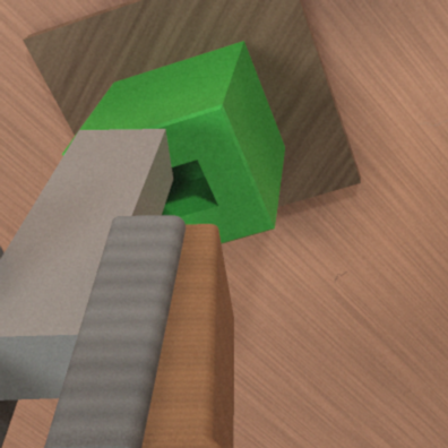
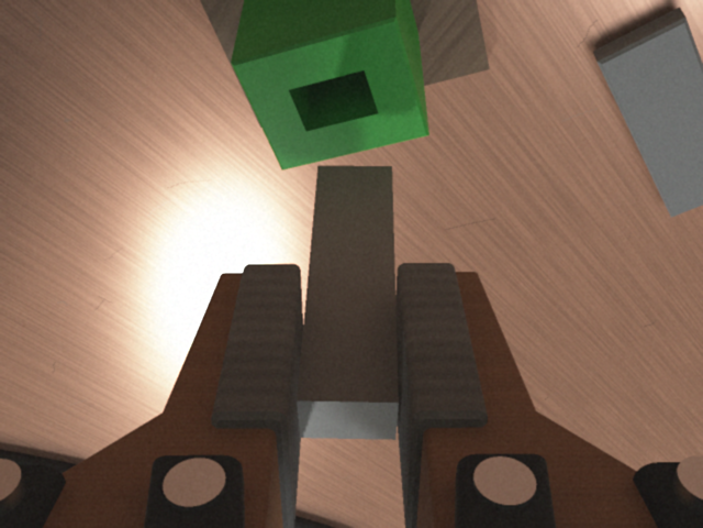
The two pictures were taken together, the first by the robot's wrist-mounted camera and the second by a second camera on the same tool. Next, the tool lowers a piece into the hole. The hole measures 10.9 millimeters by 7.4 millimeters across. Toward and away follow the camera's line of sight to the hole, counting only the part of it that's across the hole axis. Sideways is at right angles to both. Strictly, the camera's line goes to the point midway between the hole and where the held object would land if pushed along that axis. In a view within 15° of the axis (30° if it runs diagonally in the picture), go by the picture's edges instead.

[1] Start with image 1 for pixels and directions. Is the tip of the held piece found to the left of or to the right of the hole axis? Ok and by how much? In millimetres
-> Left, 7.1 mm
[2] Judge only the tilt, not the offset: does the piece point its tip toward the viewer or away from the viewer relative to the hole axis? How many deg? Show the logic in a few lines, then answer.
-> If it were straight, the piece would be seen about 28° from end-on
It's seen about 29° from end-on
Its tail end leans 29 - 28 = 1° away from the viewer, so its tip points toward the viewer
So: Toward, 1 degree
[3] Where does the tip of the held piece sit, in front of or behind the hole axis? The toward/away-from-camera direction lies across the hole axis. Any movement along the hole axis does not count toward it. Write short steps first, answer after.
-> Image 1: tip at [127, 155], hole at [171, 194]
Image 2: tip at [354, 185], hole at [334, 102]
Let g be the gap along the axis, d the offset away from image 1's camera, and s the offset to the right in image 1
s ≈ -7.1 mm
In image 1 it looks -2.5 mm out along the axis: 0.49 g + 0.87 d + 0.06 s = -2.5
In image 2 it looks 11.4 mm out along the axis: 0.56 g - 0.74 d - 0.37 s = 11.4
Solving: g = 7.2 mm, d = -6.4 mm
So: In front
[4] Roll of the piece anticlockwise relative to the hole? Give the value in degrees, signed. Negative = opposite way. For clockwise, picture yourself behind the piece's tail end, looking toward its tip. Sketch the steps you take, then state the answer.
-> Across its tip, its midline runs from [84, 155] to [169, 154]
Matched to the hole, that would run from [89, 166] to [165, 143]
So it's rolled about 17° clockwise
So: -17
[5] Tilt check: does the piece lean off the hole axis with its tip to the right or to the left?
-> Left
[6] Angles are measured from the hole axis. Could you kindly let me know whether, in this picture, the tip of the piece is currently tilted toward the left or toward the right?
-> The tip is tilted toward the left.
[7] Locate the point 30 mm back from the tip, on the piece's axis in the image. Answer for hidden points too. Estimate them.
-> [61, 299]
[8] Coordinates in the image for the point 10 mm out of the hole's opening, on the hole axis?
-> [157, 229]
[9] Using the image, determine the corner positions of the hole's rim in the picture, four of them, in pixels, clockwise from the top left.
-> [123, 181], [197, 159], [218, 205], [146, 226]
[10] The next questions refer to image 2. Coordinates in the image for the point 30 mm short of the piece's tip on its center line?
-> [349, 349]
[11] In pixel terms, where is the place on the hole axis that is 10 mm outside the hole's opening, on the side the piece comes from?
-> [332, 145]
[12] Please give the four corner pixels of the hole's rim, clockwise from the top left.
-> [288, 90], [364, 70], [378, 113], [306, 131]
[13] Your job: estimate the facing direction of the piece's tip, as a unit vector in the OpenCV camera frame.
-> [0.02, -0.70, 0.71]
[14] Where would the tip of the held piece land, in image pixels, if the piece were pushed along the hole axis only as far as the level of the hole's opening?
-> [355, 153]
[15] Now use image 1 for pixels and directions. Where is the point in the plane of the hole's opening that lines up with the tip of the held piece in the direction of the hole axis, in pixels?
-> [139, 132]
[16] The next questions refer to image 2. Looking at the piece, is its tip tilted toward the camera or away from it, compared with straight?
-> away
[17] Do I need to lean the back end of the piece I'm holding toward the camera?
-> No.
